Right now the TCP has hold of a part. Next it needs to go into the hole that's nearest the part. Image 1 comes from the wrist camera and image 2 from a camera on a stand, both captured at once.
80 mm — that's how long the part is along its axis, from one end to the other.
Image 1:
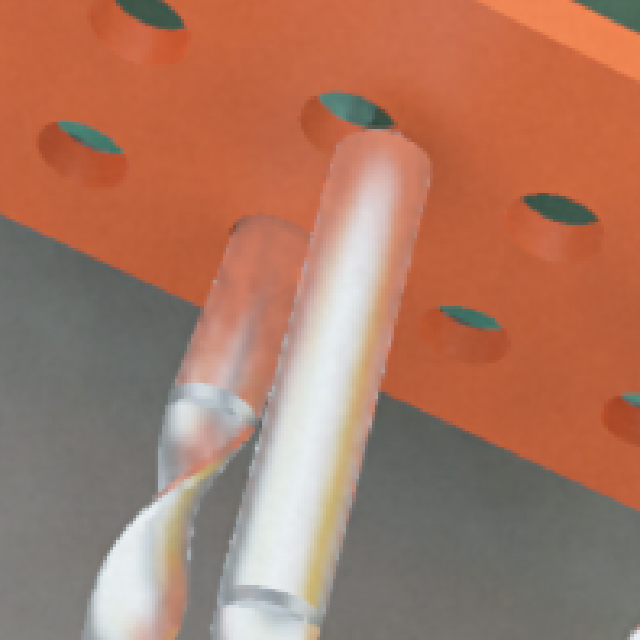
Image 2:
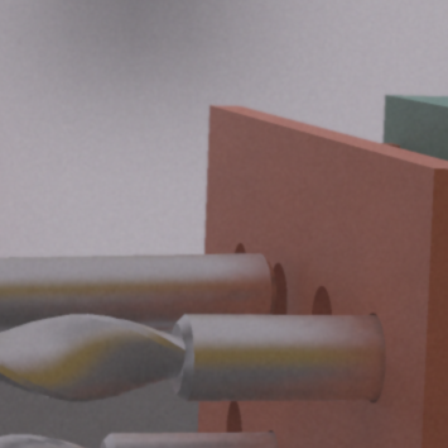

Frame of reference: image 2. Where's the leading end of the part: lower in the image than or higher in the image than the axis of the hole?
higher
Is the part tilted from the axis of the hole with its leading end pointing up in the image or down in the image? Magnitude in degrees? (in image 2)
up, 1°
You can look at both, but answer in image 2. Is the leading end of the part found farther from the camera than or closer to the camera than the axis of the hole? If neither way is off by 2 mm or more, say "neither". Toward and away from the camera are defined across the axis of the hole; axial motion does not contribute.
closer
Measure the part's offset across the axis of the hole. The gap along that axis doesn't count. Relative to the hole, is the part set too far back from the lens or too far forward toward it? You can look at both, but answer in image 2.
Too far forward toward the lens, 2.8 mm.
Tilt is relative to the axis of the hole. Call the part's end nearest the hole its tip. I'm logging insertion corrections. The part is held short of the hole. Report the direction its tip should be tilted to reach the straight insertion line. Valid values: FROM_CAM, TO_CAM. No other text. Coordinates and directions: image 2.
TO_CAM
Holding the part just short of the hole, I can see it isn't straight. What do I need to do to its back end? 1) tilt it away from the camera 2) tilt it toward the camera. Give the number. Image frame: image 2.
1
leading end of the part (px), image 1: x=384, y=155
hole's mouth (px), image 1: x=349, y=129
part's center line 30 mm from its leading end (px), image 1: x=288, y=537
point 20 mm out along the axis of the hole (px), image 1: x=262, y=362
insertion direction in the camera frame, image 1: [0.32, -0.87, 0.38]
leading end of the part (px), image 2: x=266, y=290
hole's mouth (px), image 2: x=277, y=301
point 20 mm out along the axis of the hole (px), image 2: x=66, y=300
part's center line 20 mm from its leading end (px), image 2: x=55, y=294
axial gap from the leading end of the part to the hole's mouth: 1.8 mm
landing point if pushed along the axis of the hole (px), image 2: x=285, y=290
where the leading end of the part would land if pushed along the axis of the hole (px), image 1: x=392, y=135
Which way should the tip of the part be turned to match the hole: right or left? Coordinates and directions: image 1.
Right
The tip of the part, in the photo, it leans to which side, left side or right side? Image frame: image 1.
left
